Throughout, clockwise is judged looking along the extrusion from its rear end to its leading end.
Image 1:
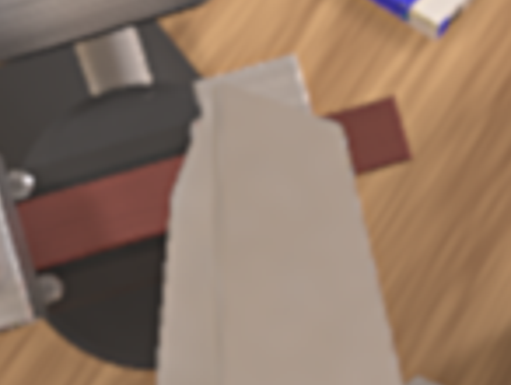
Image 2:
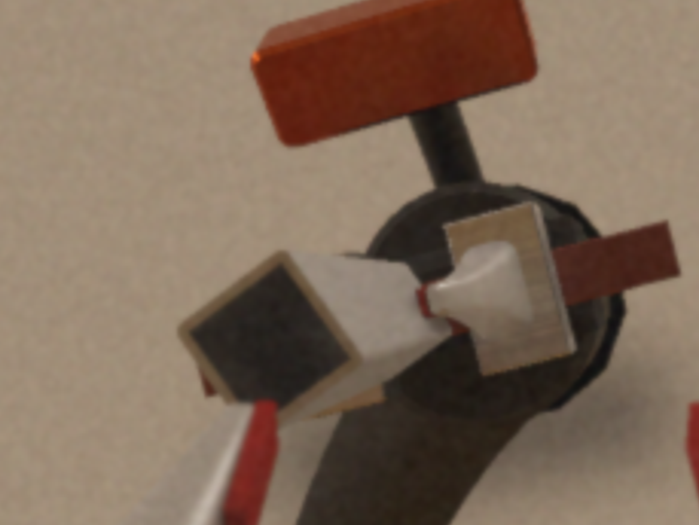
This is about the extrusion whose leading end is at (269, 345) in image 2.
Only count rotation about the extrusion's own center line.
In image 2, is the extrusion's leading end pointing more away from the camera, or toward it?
toward

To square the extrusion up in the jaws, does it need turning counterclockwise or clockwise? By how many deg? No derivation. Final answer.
counterclockwise, 21.5°
